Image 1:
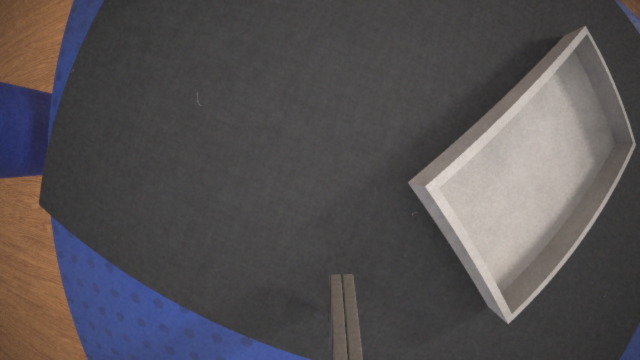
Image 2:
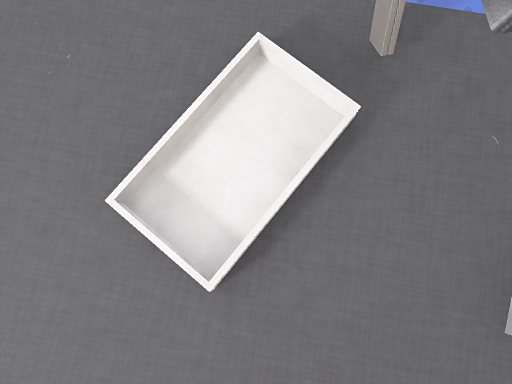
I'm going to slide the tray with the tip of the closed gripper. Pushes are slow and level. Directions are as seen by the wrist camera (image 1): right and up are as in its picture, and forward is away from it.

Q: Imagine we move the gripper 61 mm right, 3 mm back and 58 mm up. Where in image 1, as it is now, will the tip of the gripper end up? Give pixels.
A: (479, 150)

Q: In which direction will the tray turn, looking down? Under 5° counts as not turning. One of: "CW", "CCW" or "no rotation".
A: CW

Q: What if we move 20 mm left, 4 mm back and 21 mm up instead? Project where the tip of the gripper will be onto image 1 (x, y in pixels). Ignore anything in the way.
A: (288, 243)

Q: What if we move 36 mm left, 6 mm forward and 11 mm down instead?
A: (258, 303)
